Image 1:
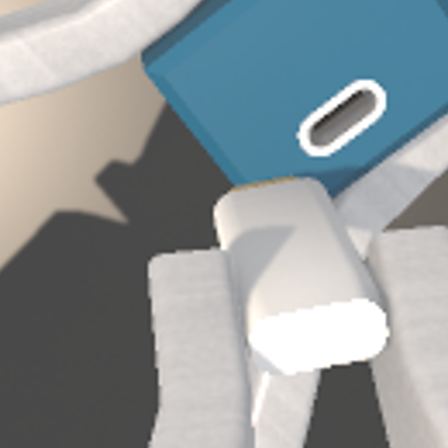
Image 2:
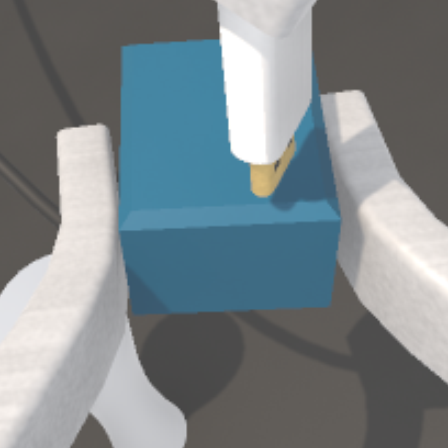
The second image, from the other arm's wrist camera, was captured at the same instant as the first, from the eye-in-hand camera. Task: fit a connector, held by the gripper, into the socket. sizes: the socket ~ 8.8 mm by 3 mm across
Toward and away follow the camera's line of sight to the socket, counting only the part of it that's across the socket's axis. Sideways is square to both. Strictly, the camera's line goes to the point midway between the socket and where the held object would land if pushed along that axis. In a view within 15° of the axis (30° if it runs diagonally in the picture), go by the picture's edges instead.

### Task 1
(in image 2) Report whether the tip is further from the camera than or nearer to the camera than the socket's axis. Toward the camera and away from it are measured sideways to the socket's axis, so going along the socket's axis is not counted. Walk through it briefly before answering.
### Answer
Image 2: tip at [273, 170], socket at [263, 121]
Image 1: tip at [264, 191], socket at [342, 118]
Let g be the gap along the axis, d the offset away from image 2's camera, and s the offset to the right in image 2
s ≈ 1.3 mm
In image 2 it looks -5.3 mm out along the axis: 0.69 g + 0.73 d - 0.01 s = -5.3
In image 1 it looks -11.2 mm across the axis (right is positive): 1.0 d + 0.01 s = -11.2
Solving: g = 4.2 mm, d = -11.2 mm
Answer: Nearer

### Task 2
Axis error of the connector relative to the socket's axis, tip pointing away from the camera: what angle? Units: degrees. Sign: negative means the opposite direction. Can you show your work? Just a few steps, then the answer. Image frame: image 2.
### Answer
If it were straight, the connector would be seen about 41° from end-on
It's seen about 42° from end-on
Its back end leans 42 - 41 = 1° further from the camera, so its tip points nearer to the camera
Answer: -1

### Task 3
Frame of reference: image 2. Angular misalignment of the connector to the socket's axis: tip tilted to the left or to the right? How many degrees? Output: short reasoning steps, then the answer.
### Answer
Tip at [273, 170]
10 mm back along its center line: [270, 104]
If it were straight, that would be at [275, 106]
The difference has a component of 5.3 px to the left
At about 10.0 px/mm, that's 5.3 / 10.0 = 0.5 mm
Its back end leans asin(0.5 / 10) = 3° that way, so its tip points to the right
Answer: 3 deg right

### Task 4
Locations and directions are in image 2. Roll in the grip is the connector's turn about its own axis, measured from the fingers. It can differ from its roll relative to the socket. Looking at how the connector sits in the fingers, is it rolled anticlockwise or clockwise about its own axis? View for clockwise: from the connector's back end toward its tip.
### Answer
Anticlockwise

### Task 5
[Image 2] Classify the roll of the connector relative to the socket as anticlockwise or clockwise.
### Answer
Clockwise

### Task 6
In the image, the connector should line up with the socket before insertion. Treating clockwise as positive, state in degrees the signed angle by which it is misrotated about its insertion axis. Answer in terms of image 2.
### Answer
+27°

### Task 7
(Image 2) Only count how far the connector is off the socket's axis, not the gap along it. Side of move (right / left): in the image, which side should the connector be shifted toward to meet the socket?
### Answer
Left

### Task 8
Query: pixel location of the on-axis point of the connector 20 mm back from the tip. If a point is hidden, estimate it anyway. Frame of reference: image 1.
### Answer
[284, 244]

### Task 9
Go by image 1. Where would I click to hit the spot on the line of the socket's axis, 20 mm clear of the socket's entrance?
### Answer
[372, 172]

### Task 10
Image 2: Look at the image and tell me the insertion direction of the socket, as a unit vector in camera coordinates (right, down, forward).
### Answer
[0.10, 0.64, 0.76]

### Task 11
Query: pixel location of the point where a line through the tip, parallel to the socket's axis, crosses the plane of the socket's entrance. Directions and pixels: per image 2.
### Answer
[272, 194]

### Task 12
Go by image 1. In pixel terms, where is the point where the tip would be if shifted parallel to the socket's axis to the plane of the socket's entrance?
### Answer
[261, 180]
